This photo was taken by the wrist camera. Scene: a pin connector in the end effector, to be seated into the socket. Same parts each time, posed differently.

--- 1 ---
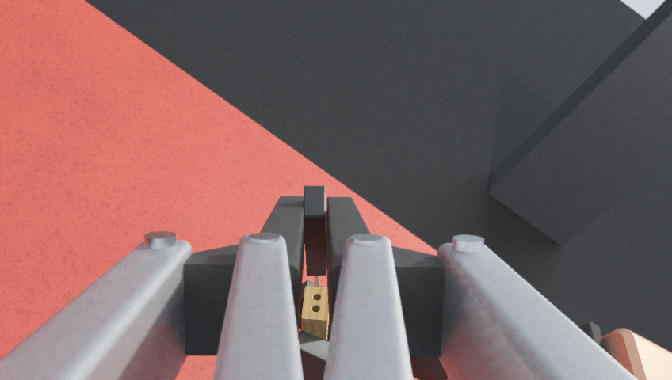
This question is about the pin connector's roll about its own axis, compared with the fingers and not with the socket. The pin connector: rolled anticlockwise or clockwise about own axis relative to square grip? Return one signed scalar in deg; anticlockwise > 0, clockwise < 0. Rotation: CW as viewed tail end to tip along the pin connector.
0
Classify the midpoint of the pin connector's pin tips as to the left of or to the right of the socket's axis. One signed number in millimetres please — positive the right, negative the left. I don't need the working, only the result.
0.1
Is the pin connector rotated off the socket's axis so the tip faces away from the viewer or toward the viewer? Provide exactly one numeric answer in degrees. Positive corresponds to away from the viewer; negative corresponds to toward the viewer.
9
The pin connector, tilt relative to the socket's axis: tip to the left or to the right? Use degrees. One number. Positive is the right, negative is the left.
1
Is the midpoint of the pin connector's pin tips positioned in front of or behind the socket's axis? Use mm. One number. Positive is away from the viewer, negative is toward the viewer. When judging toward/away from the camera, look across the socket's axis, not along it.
3.0
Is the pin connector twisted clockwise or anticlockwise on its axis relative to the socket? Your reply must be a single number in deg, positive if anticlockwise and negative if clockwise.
4
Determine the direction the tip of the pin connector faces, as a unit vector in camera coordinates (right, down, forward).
[-0.01, 0.60, 0.80]
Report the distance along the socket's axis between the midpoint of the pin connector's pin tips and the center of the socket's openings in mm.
5.9 mm

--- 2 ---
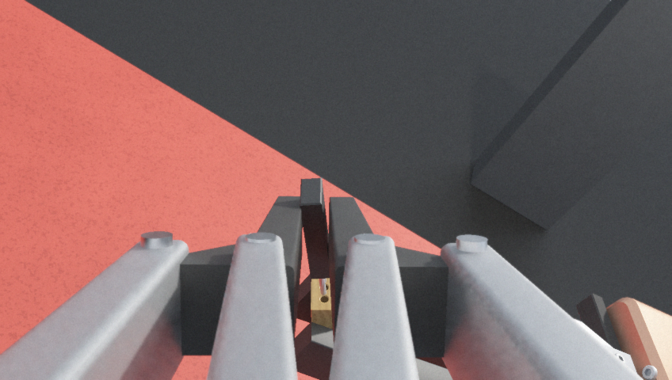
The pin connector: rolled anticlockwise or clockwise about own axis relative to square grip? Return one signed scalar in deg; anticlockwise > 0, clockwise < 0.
0
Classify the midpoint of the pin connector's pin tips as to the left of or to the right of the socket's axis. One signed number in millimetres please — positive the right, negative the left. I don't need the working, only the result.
-0.1
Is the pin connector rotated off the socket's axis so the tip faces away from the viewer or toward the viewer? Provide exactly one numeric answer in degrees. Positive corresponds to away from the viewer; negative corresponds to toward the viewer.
-1
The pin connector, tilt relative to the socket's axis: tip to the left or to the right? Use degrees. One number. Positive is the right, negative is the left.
3
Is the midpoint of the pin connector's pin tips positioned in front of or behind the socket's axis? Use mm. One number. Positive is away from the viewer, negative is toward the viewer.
-0.1
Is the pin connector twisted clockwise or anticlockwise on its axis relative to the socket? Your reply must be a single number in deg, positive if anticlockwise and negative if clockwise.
0
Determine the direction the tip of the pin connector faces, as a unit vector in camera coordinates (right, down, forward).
[0.07, 0.72, 0.69]
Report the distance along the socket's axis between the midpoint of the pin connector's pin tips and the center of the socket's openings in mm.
2.5 mm

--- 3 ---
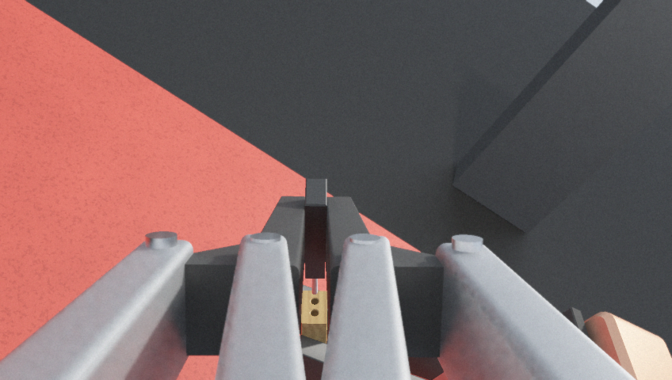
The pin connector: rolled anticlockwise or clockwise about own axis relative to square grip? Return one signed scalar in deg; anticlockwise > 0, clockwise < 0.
0
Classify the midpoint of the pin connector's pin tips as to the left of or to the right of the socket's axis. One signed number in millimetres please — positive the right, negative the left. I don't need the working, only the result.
0.0
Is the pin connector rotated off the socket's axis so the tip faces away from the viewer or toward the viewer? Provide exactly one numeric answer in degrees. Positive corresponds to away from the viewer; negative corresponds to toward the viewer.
0
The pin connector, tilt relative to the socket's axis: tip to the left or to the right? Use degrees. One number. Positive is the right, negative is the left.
0
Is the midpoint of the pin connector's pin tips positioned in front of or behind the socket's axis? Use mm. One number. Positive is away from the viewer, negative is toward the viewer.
0.0
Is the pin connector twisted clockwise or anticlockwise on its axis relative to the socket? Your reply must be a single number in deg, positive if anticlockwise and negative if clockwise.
0
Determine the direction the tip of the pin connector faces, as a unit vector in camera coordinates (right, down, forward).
[-0.03, 0.71, 0.70]
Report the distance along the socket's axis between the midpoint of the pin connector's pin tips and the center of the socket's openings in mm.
8.3 mm

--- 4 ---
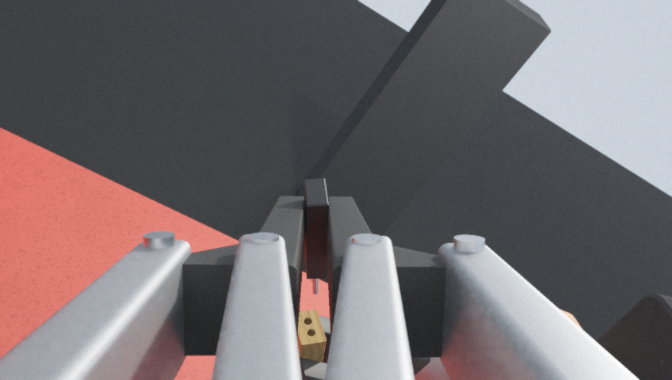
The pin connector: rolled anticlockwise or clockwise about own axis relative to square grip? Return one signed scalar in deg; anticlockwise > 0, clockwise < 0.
6
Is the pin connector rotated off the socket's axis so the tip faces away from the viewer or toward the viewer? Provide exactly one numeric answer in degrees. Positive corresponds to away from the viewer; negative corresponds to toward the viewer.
4
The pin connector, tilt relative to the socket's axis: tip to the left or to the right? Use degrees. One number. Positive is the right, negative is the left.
5
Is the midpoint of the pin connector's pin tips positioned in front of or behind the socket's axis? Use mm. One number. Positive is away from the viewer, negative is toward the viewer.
3.7
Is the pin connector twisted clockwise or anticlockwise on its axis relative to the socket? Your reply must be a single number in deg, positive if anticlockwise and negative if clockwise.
-9
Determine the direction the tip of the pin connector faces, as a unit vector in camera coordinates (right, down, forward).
[-0.03, 0.71, 0.70]
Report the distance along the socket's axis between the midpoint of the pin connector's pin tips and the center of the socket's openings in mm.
10.9 mm
